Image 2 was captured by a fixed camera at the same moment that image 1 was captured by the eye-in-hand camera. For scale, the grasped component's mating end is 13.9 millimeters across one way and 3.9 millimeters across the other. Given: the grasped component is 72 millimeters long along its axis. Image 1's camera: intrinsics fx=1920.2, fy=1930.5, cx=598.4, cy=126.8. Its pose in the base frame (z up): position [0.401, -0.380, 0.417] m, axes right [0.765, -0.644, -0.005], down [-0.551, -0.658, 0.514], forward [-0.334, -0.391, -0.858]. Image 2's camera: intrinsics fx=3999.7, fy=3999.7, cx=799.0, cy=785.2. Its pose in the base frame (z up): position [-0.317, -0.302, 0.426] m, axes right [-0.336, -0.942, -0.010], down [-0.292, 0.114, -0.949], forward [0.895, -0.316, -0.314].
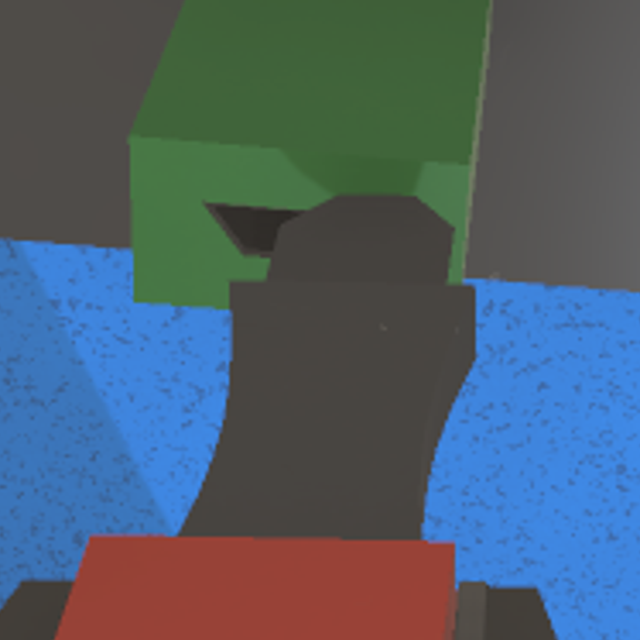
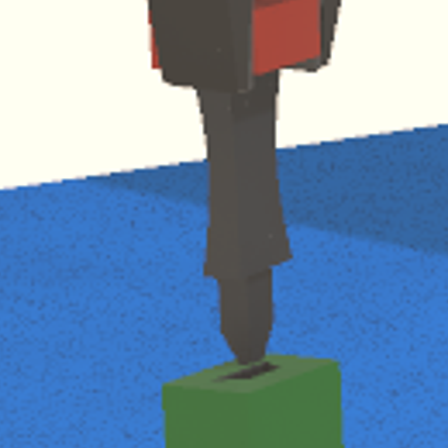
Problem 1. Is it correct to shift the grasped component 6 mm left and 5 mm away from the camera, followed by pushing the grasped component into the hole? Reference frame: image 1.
No. Turn the grasped component 5.0° clockwise, as seen from its rear end. Then make that move, and push it straight in.

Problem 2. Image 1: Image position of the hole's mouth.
(298, 235)

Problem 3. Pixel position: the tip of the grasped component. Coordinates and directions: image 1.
(377, 203)

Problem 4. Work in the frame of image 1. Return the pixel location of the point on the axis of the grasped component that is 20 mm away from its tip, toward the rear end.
(346, 354)

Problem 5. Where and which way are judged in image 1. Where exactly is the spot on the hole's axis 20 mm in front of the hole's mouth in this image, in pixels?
(261, 386)

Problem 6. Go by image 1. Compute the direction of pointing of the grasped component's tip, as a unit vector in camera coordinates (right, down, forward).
[0.02, -0.52, 0.86]

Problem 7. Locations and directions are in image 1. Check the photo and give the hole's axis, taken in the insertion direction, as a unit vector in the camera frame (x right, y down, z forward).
[0.00, -0.51, 0.86]

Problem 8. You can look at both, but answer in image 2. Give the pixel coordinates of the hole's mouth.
(251, 372)

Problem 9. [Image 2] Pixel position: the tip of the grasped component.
(253, 361)

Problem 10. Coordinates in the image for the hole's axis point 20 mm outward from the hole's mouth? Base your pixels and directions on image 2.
(245, 251)

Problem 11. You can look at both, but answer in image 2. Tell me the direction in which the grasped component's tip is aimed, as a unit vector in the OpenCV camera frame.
[0.01, 0.95, 0.32]

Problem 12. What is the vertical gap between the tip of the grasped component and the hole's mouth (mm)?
0

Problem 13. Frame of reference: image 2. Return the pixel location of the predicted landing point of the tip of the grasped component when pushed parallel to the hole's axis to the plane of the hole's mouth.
(253, 362)

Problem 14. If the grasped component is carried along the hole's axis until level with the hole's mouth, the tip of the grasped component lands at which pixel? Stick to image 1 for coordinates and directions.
(377, 202)
